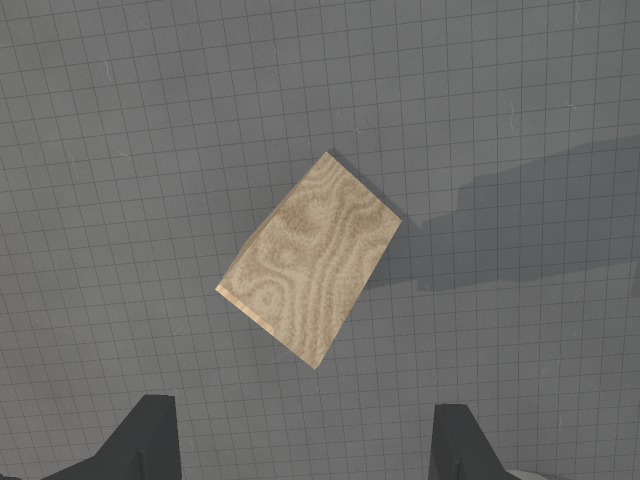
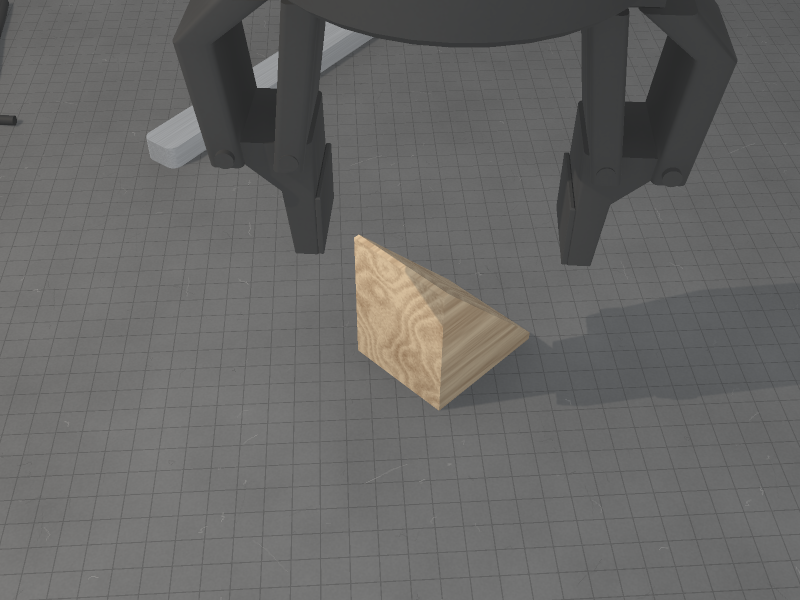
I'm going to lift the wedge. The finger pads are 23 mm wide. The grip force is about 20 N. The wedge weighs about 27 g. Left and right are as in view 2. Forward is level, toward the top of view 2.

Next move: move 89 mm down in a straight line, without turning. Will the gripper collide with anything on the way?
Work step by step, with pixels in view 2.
Path of the gripper's tip: (443, 230) to (433, 441)
Height above the table: 77 mm to -13 mm
After 77 mm, a finger hits the table at (529, 394).
Answer: Yes.
